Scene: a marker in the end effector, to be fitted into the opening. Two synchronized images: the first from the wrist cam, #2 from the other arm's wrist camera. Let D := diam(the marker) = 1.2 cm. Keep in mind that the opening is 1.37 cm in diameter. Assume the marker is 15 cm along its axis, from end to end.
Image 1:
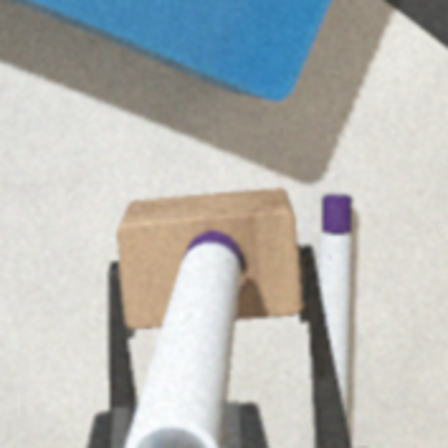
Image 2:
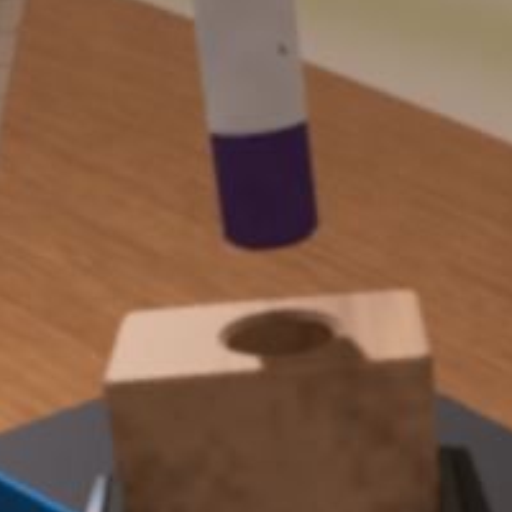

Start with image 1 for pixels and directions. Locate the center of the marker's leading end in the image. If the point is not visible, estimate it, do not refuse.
[213, 257]

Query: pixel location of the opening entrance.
[216, 270]

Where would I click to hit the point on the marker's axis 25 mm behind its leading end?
[208, 284]

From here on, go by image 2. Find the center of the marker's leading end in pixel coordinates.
[272, 237]

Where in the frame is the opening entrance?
[279, 331]

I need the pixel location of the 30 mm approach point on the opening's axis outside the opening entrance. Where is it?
[259, 94]

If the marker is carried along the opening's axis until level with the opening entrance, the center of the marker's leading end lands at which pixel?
[279, 316]

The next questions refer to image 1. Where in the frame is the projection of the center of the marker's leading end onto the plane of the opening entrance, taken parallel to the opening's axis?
[213, 247]

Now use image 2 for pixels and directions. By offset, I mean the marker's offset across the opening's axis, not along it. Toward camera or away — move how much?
5 mm toward the camera.

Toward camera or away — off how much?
5 mm away from the camera.

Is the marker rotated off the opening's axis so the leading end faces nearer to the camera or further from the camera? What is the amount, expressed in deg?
0°
